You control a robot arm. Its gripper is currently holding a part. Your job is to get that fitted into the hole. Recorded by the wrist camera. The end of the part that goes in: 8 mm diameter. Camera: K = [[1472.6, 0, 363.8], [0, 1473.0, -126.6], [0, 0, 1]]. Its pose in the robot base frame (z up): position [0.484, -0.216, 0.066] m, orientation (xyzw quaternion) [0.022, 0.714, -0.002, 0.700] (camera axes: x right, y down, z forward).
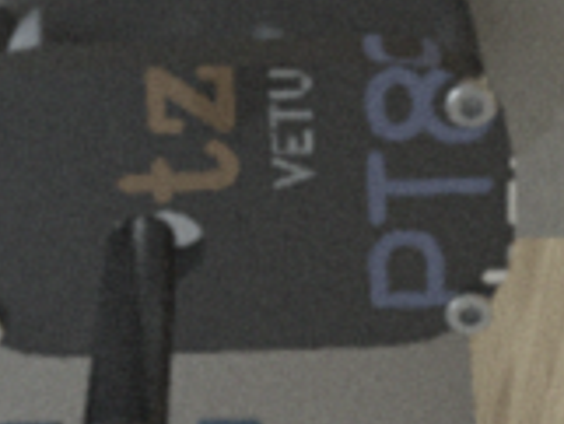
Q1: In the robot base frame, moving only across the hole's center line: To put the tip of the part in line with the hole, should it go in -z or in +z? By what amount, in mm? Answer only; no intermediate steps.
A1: -z, 1 mm

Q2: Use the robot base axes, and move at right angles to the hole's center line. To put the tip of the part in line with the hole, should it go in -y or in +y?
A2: +y

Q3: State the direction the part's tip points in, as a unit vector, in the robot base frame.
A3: [0.93, -0.36, 0.06]

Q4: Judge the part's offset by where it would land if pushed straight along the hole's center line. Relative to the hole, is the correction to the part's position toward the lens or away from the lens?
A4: Away from the lens

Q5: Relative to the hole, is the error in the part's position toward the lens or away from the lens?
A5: Toward the lens

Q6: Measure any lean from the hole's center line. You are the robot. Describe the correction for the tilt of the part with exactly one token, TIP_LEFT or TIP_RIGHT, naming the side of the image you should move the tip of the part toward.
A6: TIP_RIGHT

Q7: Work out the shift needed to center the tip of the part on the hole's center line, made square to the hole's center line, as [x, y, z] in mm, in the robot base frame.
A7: [3.6, 9.2, -0.6]
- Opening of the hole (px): (166, 246)
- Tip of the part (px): (142, 242)
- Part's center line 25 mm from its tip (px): (128, 389)
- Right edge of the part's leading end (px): (177, 246)
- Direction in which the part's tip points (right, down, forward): [-0.09, -0.32, 0.94]
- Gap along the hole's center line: 14 mm
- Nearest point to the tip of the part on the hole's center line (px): (154, 317)
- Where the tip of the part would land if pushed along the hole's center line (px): (156, 175)
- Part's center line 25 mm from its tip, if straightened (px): (112, 391)
